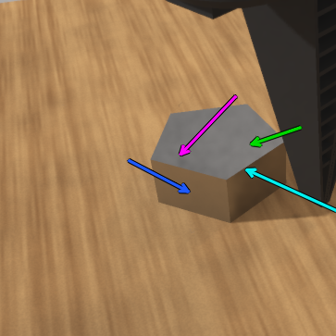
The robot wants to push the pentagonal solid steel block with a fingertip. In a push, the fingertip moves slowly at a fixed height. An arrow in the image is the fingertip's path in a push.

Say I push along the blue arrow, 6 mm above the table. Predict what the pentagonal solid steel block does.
It slides, and turns counterclockwise by about 35° (seen from above).
